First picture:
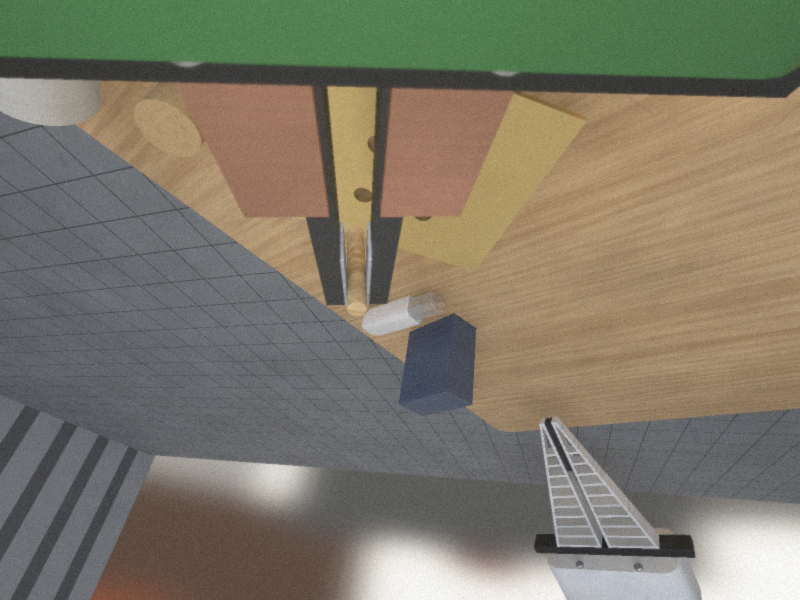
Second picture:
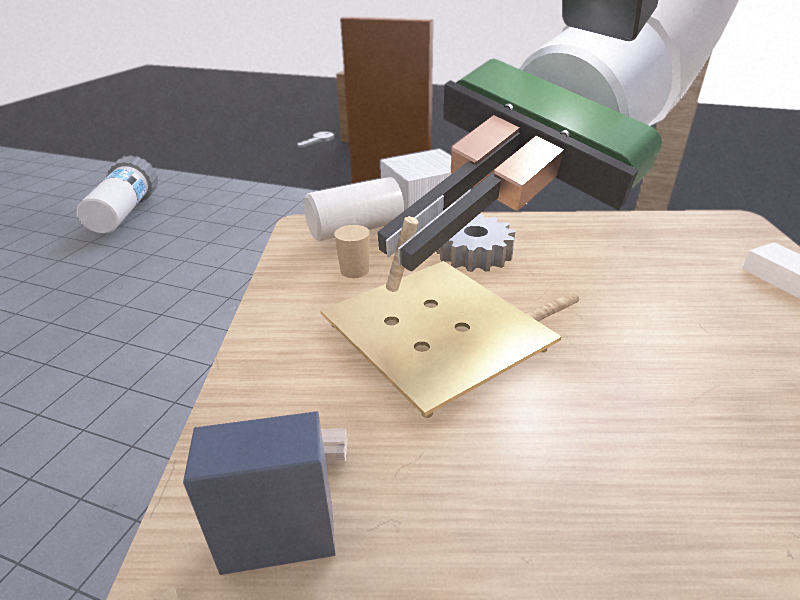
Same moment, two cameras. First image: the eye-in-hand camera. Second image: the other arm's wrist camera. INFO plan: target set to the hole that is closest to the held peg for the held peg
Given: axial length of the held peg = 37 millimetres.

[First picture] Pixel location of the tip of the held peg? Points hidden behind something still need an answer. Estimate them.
(355, 232)
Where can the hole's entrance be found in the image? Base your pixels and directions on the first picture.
(363, 195)
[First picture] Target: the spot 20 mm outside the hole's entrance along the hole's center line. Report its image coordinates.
(352, 232)
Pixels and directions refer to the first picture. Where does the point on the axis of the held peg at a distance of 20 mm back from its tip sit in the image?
(356, 270)
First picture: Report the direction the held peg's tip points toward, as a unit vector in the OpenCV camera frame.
[-0.08, -0.75, 0.66]
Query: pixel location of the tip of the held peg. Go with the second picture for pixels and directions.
(391, 288)
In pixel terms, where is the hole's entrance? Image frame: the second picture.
(391, 320)
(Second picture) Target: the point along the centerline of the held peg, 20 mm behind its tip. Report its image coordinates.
(402, 253)
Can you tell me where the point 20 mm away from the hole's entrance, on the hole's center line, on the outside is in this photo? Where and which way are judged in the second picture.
(390, 287)
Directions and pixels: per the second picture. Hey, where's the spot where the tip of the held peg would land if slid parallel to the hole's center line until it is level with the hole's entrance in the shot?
(392, 321)
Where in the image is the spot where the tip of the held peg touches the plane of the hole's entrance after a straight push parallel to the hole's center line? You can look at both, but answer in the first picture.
(365, 195)
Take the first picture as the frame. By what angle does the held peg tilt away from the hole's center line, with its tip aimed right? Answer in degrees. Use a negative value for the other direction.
-10
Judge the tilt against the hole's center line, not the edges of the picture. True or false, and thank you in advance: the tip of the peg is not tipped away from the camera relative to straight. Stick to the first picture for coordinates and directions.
False
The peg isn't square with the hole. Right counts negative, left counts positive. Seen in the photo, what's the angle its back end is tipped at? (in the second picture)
-15°
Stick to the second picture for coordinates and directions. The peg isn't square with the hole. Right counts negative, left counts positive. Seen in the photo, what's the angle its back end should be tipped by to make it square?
15°
